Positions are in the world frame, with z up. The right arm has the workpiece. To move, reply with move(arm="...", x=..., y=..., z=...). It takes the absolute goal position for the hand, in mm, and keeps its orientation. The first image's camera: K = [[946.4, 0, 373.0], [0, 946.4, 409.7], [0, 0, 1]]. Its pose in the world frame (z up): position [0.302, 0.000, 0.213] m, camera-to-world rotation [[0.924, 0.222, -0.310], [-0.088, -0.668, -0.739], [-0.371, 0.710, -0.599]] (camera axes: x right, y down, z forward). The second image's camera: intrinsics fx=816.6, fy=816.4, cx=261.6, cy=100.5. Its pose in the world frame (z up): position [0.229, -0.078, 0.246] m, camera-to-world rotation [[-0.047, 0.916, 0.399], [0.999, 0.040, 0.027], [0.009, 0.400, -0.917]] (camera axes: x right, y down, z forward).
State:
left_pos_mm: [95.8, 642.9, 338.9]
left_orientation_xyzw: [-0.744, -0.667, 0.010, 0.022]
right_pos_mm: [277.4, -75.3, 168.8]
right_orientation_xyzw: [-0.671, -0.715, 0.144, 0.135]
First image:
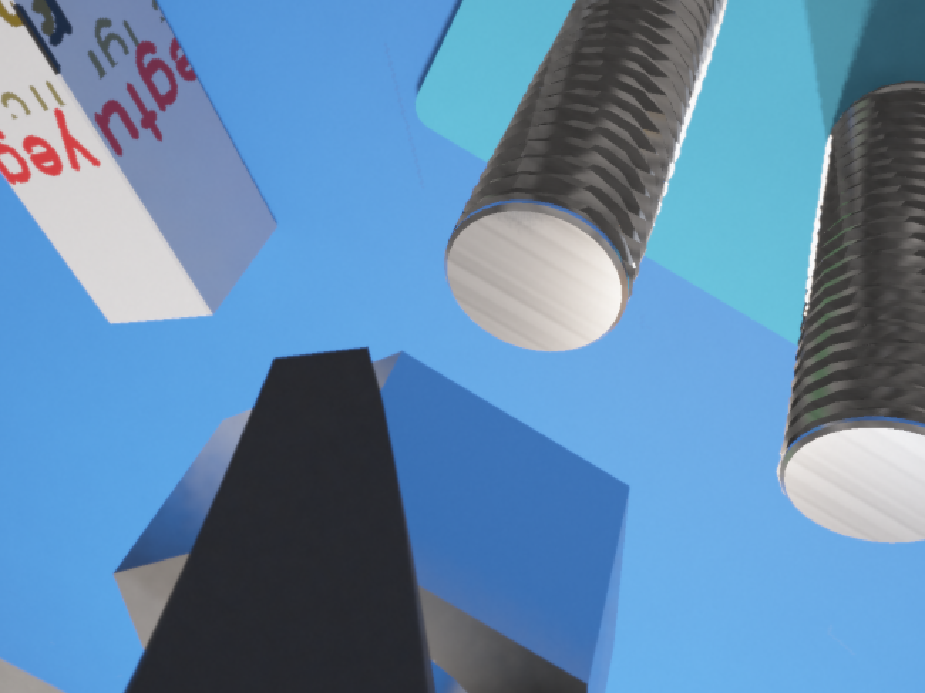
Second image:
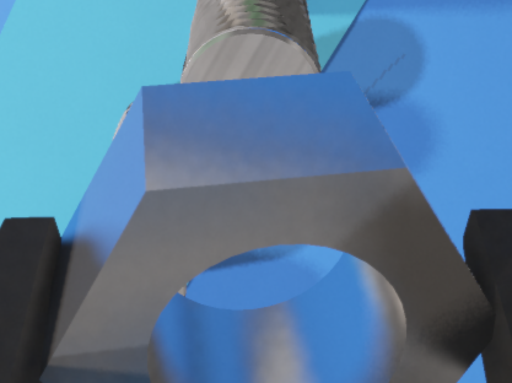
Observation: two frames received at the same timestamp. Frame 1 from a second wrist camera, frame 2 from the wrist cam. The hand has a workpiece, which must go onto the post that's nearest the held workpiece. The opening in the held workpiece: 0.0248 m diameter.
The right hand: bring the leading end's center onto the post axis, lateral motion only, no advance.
move(arm="right", x=277.8, y=-75.3, z=168.8)

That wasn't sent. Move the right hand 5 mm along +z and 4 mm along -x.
move(arm="right", x=273.4, y=-75.3, z=173.8)
